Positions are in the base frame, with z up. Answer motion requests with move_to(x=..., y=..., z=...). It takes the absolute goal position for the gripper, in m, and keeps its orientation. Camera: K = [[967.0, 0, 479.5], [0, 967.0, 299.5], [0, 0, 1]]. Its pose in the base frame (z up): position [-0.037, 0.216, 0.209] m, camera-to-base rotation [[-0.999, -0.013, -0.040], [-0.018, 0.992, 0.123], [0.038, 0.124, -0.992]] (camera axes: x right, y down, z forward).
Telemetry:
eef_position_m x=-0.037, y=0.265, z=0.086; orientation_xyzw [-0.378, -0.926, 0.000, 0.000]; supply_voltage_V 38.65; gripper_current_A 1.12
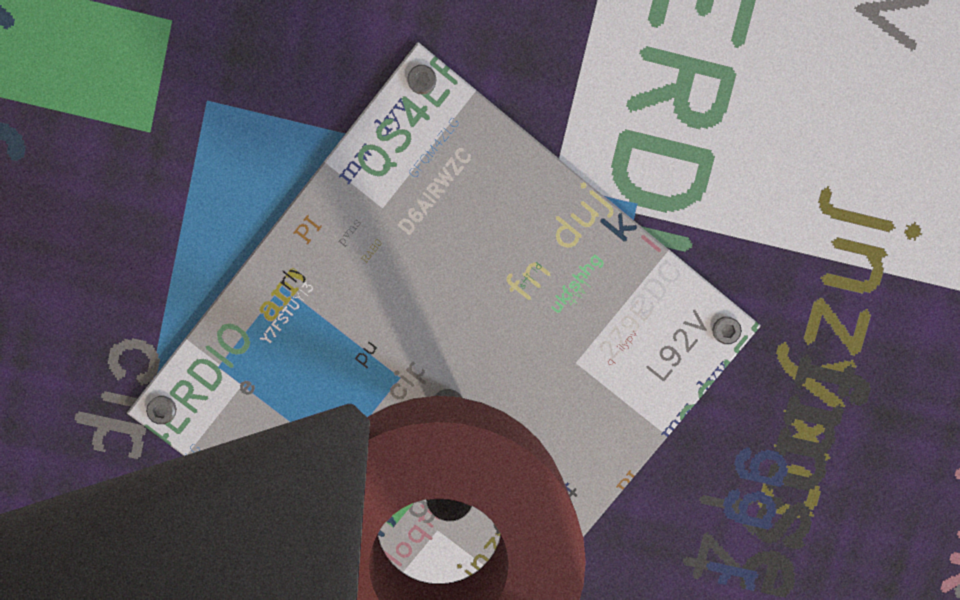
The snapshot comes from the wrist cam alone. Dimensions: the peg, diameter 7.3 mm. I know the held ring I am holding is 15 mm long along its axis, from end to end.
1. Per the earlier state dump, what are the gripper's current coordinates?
x=-0.037, y=0.265, z=0.086
